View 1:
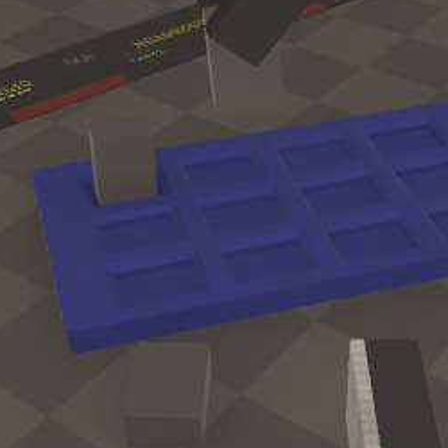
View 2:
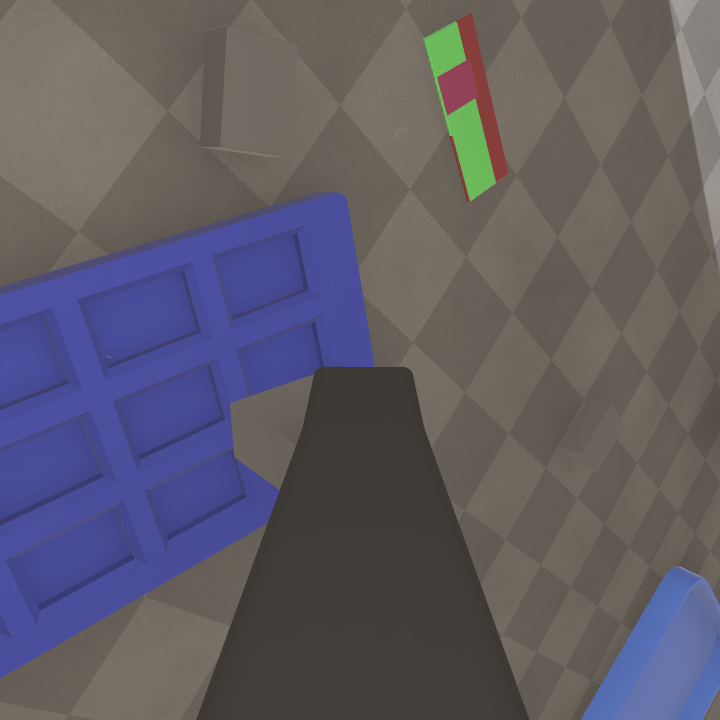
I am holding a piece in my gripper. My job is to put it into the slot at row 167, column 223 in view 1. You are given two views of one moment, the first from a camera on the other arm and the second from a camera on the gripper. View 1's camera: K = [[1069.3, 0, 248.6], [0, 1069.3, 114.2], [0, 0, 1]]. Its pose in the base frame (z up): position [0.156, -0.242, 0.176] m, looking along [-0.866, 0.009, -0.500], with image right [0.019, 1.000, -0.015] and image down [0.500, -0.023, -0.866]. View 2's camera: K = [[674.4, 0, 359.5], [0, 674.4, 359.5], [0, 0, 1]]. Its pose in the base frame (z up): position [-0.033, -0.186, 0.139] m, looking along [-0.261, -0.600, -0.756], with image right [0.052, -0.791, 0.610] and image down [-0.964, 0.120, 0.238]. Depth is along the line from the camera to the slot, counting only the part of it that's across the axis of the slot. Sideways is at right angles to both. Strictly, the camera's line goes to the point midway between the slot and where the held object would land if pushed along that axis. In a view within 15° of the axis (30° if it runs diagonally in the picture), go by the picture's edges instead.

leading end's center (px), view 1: x=247, y=97
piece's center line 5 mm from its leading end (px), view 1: x=245, y=79
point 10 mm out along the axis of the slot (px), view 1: x=222, y=137
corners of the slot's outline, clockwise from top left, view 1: x=182, y=160, x=250, y=149, x=264, y=174, x=194, y=186
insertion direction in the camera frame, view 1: [0.01, 0.87, 0.50]
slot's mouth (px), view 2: x=204, y=496
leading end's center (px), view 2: x=274, y=414
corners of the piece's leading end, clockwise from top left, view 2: x=229, y=402, x=313, y=373, x=314, y=424, x=233, y=456
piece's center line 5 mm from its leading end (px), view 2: x=292, y=425
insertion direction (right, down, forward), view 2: [-0.61, -0.24, 0.76]
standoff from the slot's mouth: 42 mm
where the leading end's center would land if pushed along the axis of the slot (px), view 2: x=171, y=354
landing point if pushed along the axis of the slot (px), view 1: x=250, y=238
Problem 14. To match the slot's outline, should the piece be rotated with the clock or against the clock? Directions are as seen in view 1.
against
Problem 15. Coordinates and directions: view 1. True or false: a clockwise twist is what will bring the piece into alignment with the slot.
False
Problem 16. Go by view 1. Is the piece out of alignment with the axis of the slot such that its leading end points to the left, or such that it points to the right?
right
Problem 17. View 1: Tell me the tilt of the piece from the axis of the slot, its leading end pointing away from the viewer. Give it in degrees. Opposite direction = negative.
-4
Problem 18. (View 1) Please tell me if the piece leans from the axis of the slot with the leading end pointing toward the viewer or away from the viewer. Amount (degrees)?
toward, 4°
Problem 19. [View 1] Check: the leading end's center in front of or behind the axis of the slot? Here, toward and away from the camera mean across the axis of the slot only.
in front
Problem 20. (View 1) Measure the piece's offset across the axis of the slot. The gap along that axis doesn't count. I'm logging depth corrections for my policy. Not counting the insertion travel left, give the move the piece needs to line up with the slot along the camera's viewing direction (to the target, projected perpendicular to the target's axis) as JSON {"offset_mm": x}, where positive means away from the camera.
{"offset_mm": 35}
